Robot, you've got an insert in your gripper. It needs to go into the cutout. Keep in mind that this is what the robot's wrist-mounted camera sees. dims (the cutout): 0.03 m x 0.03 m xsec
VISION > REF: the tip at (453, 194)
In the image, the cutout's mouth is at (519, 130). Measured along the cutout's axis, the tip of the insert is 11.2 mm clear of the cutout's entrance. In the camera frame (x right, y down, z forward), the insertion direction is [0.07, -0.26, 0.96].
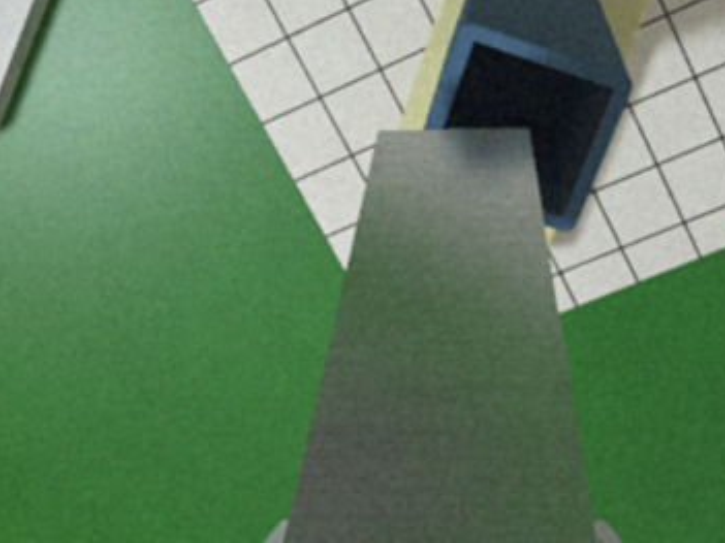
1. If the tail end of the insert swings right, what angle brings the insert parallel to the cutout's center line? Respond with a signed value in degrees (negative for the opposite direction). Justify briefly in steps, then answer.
Tip at (453, 194)
50 mm back along its center line: (449, 352)
If it were straight, that would be at (429, 336)
The difference has a component of 21.6 px right
At about 6.91 px/mm, that's 21.6 / 6.91 = 3.1 mm
Its tail end leans asin(3.1 / 50) = 4° that way, so its tip points left
=> -4
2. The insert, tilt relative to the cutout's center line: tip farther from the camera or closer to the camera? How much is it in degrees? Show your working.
Tip at (453, 194)
50 mm back along its center line: (449, 352)
If it were straight, that would be at (429, 336)
The difference has a component of 14.6 px farther from the camera
At about 6.09 px/mm, that's 14.6 / 6.09 = 2.4 mm
Its tail end leans asin(2.4 / 50) = 3° that way, so its tip points closer to the camera
=> 3° closer
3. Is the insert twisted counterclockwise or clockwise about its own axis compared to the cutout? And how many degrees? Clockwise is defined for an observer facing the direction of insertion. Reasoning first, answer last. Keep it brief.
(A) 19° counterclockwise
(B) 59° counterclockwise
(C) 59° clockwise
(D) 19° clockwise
Across its tip, its midline runs from (387, 194) to (520, 194)
Matched to the cutout, that would run from (390, 174) to (516, 213)
So it's rolled about 19° counterclockwise
=> A
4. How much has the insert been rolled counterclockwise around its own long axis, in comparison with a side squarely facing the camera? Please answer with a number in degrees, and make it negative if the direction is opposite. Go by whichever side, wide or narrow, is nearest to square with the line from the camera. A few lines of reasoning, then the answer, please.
Across its tip, its midline runs from (387, 194) to (520, 194)
Square to the camera, that would run from (387, 192) to (520, 196)
So it's rolled about 2° counterclockwise
=> 2
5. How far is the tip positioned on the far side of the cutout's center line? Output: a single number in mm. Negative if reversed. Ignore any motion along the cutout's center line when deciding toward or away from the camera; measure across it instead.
10.5
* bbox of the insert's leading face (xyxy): [385, 132, 521, 253]
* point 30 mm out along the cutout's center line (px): (518, 190)
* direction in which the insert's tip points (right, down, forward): [0.01, -0.31, 0.95]
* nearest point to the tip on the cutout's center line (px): (519, 150)
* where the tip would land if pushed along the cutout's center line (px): (457, 172)
